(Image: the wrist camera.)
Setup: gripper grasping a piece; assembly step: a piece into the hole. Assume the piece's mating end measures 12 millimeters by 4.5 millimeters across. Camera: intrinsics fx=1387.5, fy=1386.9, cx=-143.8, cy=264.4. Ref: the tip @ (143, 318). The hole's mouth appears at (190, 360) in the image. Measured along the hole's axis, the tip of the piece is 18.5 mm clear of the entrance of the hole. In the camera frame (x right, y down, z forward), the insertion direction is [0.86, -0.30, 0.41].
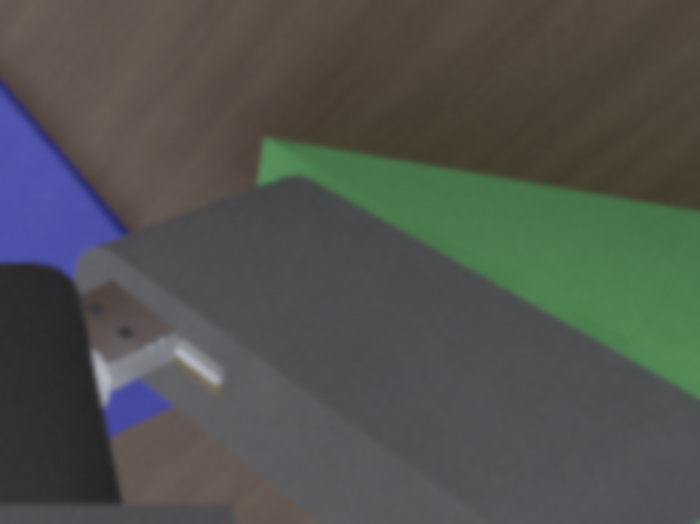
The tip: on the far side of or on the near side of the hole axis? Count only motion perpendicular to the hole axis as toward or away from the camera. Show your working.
Tip at (143, 318), hole at (190, 360)
Gap along the axis ≈ 18.5 mm
Pushed straight in, it lands at (257, 272)
Its miss has a component of 97.0 px to the near side
Scale that way ≈ 4.68 px/mm
Offset = 97.0 / 4.68 = 20.7 mm
Answer: near side

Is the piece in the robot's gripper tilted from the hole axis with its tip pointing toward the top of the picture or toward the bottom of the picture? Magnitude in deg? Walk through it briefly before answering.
Tip at (143, 318)
10 mm back along its center line: (80, 348)
If it were straight, that would be at (77, 345)
The difference has a component of 4.0 px toward the bottom of the picture
At about 8.55 px/mm, that's 4.0 / 8.55 = 0.5 mm
Its tail end leans asin(0.5 / 10) = 3° that way, so its tip points toward the top of the picture
Answer: up, 3 degrees

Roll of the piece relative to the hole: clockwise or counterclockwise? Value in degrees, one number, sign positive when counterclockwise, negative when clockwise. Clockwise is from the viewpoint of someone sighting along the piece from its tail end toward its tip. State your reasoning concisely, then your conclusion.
Across its tip, its midline runs from (110, 293) to (179, 345)
Matched to the hole, that would run from (110, 295) to (179, 343)
So it's rolled about 4° clockwise
Answer: -4
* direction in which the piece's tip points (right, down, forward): [0.83, -0.33, 0.44]
